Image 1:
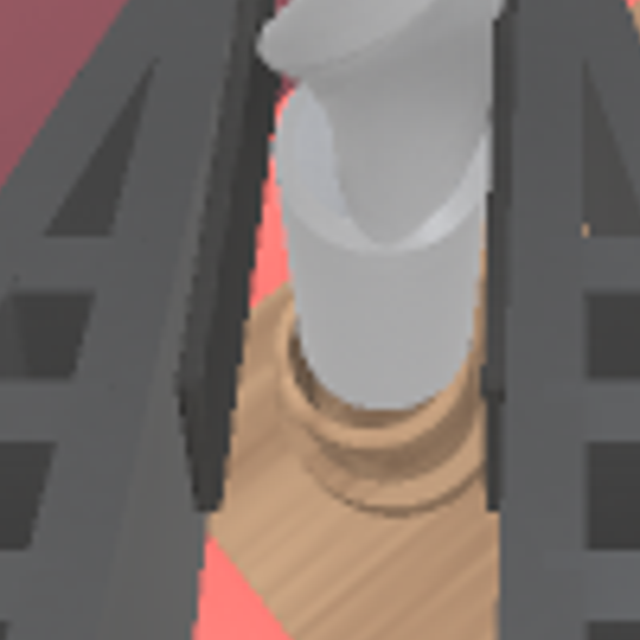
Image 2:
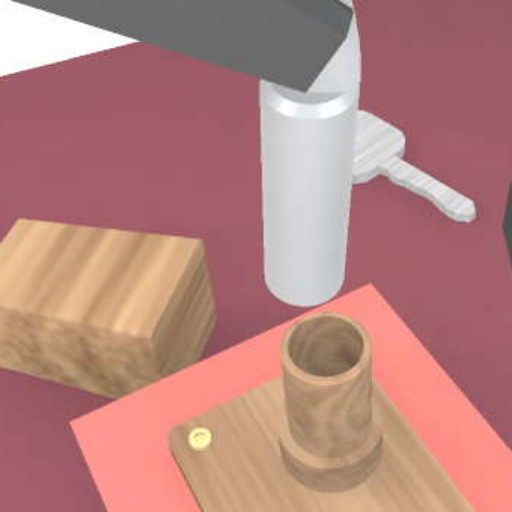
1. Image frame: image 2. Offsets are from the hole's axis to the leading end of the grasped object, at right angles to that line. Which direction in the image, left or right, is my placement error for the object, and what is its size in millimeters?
Left, 3 mm

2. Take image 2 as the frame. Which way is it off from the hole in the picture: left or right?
Left

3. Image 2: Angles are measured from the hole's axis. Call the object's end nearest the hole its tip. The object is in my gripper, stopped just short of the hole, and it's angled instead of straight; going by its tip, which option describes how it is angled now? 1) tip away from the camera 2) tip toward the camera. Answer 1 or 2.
1

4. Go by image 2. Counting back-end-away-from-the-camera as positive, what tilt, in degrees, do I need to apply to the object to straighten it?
5 degrees

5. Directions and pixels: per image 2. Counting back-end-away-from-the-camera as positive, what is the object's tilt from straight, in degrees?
-5 degrees

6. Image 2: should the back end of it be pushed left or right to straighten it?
left

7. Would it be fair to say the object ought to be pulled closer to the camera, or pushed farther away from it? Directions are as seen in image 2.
pushed

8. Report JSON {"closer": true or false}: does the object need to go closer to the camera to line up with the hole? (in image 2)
{"closer": false}
